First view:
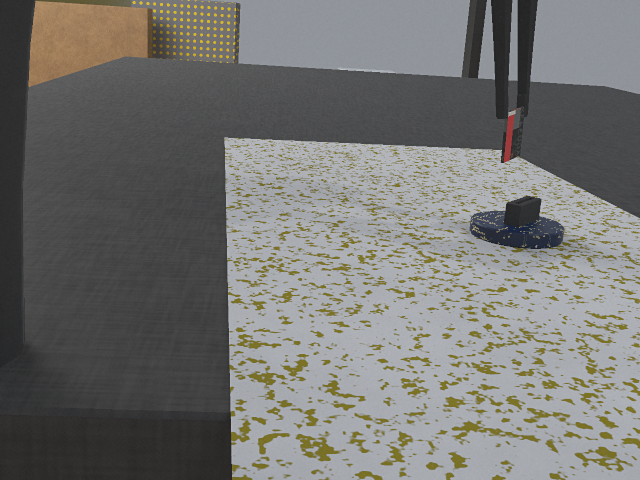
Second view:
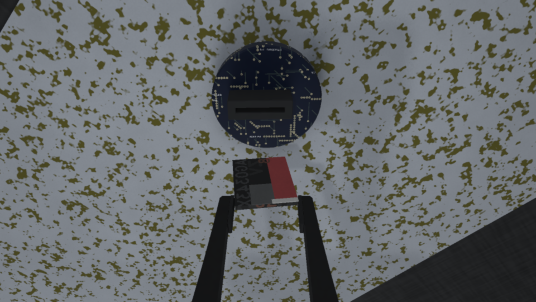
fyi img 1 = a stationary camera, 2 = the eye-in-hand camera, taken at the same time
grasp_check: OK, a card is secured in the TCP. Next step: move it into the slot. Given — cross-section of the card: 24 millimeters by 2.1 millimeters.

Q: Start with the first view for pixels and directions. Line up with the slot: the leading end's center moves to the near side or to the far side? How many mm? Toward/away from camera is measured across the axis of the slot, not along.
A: Near side, 6 mm
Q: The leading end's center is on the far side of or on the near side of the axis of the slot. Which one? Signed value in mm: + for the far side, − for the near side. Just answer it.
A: +6
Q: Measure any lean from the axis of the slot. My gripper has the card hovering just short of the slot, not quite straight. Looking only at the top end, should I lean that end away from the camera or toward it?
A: Away from the camera.
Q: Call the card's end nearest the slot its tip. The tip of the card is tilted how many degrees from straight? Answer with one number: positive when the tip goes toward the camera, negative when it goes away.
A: -5°
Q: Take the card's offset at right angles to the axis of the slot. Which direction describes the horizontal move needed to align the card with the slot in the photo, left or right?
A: Right
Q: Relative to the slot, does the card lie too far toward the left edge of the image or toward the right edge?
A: It lies too far toward the left edge.
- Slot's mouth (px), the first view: (524, 200)
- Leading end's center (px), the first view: (510, 159)
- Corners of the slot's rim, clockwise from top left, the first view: (514, 202), (530, 197), (533, 198), (518, 203)
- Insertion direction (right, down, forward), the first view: [-0.06, 0.96, 0.28]
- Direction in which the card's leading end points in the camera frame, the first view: [-0.01, 0.93, 0.36]
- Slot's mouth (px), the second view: (260, 110)
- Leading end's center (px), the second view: (258, 159)
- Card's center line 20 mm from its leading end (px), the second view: (263, 186)
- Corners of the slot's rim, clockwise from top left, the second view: (235, 108), (284, 107), (284, 112), (235, 112)
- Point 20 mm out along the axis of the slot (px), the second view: (260, 129)
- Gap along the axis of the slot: 24 mm
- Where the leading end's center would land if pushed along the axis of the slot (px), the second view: (259, 133)
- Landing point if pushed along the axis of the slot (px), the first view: (505, 196)
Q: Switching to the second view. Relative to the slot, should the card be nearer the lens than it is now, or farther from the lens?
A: Nearer
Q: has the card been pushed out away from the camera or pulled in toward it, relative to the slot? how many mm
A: pushed out away from the camera, 13 mm
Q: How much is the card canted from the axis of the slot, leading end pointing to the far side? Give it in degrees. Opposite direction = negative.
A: +1
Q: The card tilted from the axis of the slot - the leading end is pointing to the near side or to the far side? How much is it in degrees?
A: Far side, 1°
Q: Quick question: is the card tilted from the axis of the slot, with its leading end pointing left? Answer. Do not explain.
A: Yes
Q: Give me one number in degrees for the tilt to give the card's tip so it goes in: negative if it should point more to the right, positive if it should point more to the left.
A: -6°
